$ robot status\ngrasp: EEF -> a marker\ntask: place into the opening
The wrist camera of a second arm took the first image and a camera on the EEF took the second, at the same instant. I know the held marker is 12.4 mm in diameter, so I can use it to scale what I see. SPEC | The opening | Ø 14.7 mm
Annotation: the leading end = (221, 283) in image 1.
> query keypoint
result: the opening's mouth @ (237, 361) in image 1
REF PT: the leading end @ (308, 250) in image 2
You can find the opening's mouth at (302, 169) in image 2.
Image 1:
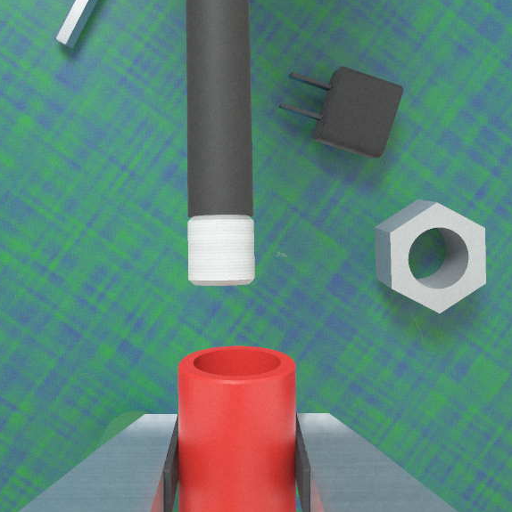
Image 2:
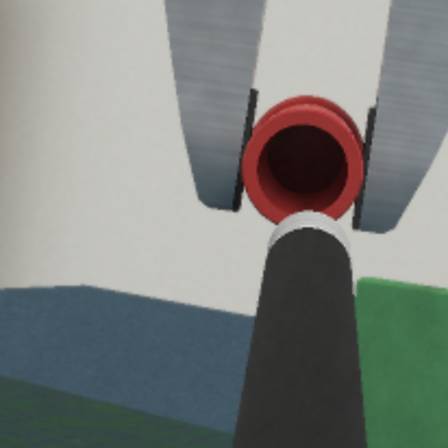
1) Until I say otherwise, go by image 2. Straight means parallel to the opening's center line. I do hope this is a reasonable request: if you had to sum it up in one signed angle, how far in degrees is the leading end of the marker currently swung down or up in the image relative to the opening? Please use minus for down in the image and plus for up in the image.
+6°
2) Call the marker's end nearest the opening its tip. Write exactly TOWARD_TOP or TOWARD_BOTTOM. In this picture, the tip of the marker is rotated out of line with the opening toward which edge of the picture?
TOWARD_TOP
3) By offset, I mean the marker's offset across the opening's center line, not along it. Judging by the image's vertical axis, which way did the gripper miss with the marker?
Down
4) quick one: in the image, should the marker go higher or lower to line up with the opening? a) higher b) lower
a
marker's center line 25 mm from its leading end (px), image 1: (219, 151)
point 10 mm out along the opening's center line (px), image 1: (236, 302)
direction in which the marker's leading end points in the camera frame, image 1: [0.02, 1.00, -0.09]
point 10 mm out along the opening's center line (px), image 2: (301, 174)
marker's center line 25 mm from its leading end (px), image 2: (307, 292)
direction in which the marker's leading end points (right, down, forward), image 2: [0.00, -0.03, 1.00]
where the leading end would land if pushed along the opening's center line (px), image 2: (309, 241)
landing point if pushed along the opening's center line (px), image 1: (221, 343)
